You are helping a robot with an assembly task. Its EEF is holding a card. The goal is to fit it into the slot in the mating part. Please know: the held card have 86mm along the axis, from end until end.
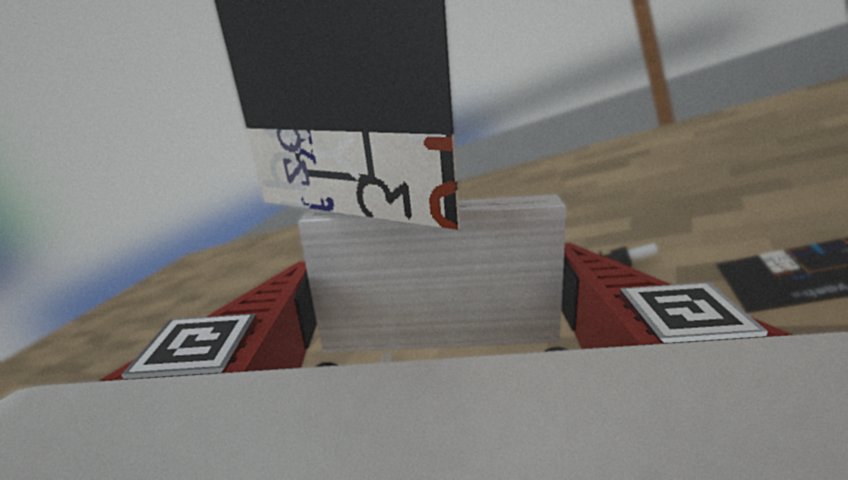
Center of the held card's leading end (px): (350, 214)
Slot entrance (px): (430, 206)
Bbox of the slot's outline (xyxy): [318, 199, 544, 214]
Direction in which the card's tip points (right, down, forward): [0.09, 0.90, 0.42]
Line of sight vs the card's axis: 70 degrees
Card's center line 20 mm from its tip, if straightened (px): (337, 122)
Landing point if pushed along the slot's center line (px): (351, 222)
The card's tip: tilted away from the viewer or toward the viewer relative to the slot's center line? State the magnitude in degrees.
Away, 2 degrees
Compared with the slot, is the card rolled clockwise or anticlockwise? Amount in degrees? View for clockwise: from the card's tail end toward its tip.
Clockwise, 29 degrees
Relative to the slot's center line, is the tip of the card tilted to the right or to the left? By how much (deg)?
Right, 1 degree
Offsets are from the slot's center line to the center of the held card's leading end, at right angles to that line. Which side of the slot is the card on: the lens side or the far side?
the lens side
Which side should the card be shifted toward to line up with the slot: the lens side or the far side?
the far side
